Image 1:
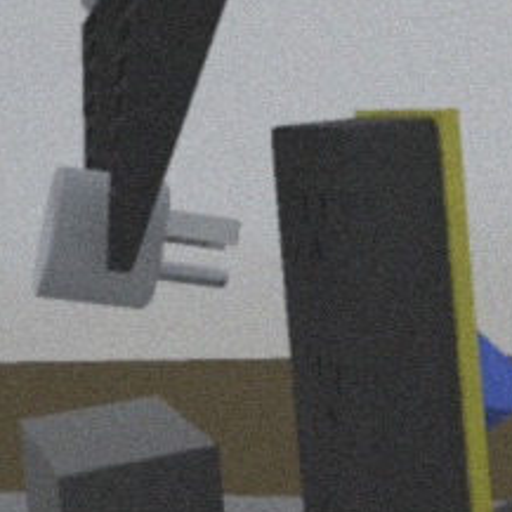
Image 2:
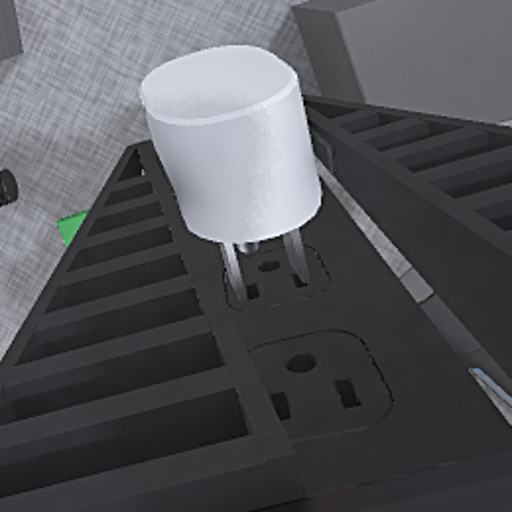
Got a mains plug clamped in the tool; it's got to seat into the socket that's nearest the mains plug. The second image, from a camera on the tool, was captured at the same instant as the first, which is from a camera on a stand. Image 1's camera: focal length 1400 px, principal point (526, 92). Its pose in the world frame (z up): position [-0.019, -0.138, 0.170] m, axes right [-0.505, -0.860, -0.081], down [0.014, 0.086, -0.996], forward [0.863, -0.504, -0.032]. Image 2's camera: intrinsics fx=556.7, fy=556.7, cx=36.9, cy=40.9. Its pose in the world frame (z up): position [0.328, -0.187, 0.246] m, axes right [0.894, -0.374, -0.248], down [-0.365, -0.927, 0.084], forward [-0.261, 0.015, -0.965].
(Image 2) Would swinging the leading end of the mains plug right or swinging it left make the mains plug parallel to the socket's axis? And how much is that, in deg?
Right, 6°

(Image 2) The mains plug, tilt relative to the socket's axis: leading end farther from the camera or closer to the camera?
Farther

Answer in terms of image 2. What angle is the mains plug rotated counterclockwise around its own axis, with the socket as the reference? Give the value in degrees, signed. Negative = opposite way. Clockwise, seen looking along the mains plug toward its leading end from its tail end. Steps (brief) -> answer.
Across its leading end, its midline runs from (226, 273) to (292, 255)
Matched to the socket, that would run from (224, 269) to (294, 259)
So it's rolled about 10° counterclockwise
Final answer: 10

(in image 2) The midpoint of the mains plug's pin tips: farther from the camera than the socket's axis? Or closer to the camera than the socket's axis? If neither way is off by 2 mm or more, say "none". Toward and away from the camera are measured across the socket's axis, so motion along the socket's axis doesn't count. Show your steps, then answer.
Image 2: leading end at (259, 264), socket at (306, 380)
Image 1: leading end at (229, 255), socket at (315, 228)
Let g be the gap along the axis, d the offset away from image 2's camera, and s the offset to the right in image 2
s ≈ -0.1 mm
In image 2 it looks 21.4 mm out along the axis: 0.82 g + 0.58 d = 21.4
In image 1 it looks 3.7 mm across the axis (down is positive): 1.0 d - 0.07 s = 3.7
Solving: g = 23.5 mm, d = 3.7 mm
Final answer: Farther
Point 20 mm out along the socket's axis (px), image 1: (241, 238)
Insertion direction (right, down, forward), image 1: [0.86, -0.09, 0.50]
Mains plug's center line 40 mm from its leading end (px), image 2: (216, 98)
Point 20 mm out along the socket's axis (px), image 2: (269, 289)
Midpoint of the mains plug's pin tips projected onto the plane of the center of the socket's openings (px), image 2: (301, 368)
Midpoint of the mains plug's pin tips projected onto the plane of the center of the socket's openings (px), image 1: (317, 242)
